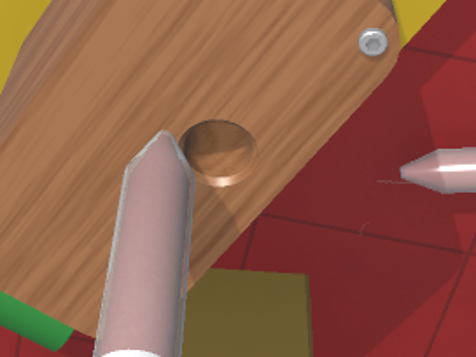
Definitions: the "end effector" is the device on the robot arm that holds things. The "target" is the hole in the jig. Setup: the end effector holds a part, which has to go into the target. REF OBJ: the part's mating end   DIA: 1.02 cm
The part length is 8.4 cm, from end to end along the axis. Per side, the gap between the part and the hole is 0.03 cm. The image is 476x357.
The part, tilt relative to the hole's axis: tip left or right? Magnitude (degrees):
1° left
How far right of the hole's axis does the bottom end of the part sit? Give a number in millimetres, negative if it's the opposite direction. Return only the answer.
-8
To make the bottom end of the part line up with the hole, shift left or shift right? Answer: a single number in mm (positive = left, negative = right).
-8
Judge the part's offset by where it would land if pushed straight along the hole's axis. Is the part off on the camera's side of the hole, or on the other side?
the camera's side
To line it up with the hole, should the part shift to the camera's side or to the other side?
the other side
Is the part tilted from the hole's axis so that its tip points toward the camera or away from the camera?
Toward
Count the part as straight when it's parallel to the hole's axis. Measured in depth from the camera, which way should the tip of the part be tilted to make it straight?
Away from the camera
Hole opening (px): [217, 153]
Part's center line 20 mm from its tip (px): [152, 236]
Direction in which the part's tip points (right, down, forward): [0.06, -0.54, 0.84]
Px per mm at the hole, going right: 6.5
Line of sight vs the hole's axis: 37°
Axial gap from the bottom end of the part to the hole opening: 3 mm
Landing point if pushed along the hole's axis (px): [166, 123]
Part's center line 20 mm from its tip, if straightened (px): [151, 226]
